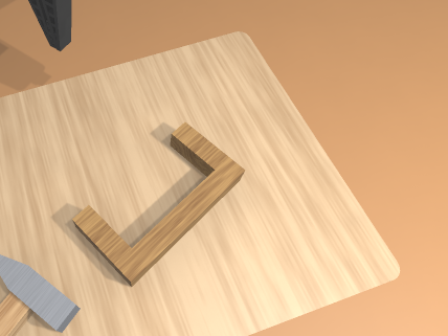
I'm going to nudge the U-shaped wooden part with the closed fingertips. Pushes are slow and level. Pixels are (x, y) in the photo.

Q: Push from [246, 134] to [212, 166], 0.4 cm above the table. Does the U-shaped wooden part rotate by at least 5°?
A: No.
